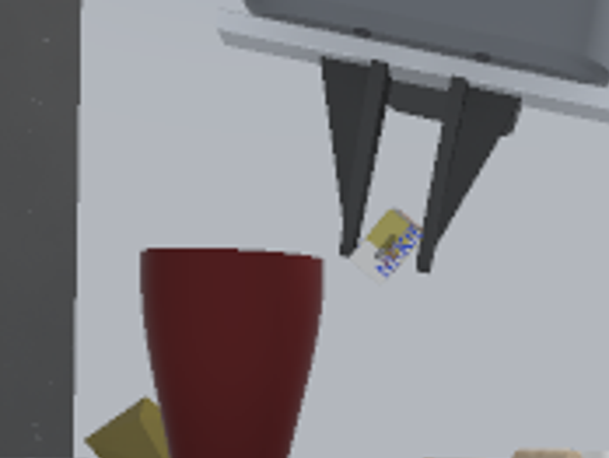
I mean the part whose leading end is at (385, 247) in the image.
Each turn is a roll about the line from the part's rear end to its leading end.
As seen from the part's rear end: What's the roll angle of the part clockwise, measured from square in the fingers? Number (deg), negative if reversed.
-29
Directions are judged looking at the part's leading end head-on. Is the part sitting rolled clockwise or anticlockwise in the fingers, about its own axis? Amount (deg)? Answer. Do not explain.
29 degrees clockwise
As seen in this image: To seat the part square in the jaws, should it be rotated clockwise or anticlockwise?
anticlockwise
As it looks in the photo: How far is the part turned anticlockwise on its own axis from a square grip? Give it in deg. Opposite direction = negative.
-29
